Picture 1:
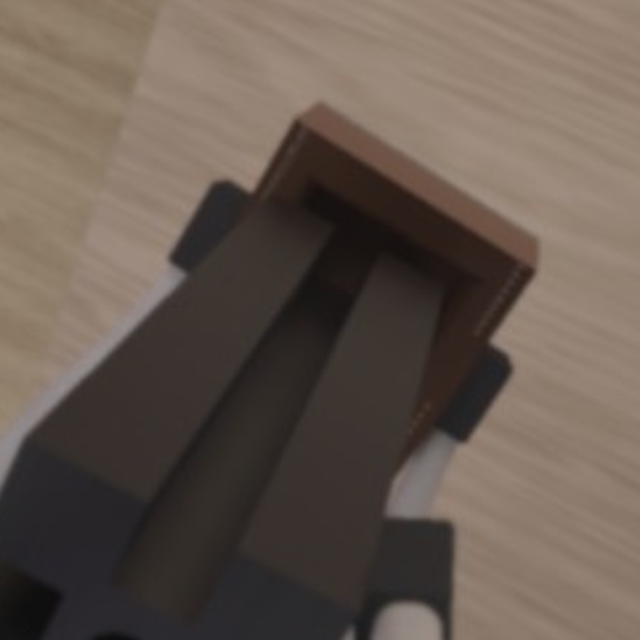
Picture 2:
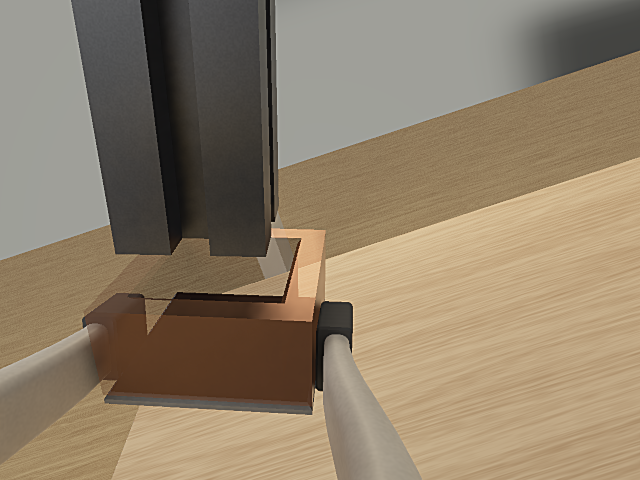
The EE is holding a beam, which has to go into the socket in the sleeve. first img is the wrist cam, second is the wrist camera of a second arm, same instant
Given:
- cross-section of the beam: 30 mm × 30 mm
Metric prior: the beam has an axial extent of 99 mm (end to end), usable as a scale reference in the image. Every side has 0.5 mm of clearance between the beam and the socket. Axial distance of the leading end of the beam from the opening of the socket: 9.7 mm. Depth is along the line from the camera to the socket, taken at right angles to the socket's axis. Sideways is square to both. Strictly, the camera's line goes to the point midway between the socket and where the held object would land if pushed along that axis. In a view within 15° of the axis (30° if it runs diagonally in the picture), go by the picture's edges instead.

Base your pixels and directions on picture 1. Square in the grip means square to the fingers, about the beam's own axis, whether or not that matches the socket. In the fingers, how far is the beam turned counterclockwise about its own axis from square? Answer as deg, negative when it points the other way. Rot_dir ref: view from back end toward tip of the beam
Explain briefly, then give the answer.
Across its tip, its midline runs from [230, 275] to [399, 366]
Square in the fingers, that would run from [221, 317] to [411, 324]
So it's rolled about 27° clockwise
Final answer: -27

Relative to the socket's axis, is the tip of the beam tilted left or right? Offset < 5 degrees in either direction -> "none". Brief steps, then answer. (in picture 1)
Tip at [315, 320]
50 mm back along its center line: [246, 441]
If it were straight, that would be at [241, 438]
The difference has a component of 6.1 px right
At about 8.38 px/mm, that's 6.1 / 8.38 = 0.7 mm
Its back end leans asin(0.7 / 50) = 1° that way, so its tip points left
Final answer: none

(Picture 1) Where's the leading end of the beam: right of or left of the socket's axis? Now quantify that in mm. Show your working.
Tip at [315, 320], socket at [344, 310]
Gap along the axis ≈ 9.7 mm
Pushed straight in, it lands at [326, 304]
Its miss has a component of 19.1 px left
Scale that way ≈ 6.12 px/mm
Offset = 19.1 / 6.12 = 3.1 mm
Final answer: 3.1 mm left

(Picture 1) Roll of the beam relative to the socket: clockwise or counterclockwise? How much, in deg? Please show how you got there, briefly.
Across its tip, its midline runs from [230, 275] to [399, 366]
Matched to the socket, that would run from [233, 270] to [396, 370]
So it's rolled about 4° counterclockwise
Final answer: 4 degrees counterclockwise
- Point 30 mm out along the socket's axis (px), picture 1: [311, 368]
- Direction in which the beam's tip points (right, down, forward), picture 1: [0.13, -0.33, 0.93]
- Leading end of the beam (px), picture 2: [207, 226]
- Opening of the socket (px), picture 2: [224, 264]
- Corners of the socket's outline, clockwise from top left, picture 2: [182, 236], [297, 239], [280, 300], [133, 294]
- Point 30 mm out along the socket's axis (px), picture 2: [213, 137]
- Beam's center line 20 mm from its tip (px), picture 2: [199, 139]
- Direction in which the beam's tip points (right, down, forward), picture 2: [-0.02, 0.91, 0.41]
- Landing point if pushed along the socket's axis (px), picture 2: [211, 264]
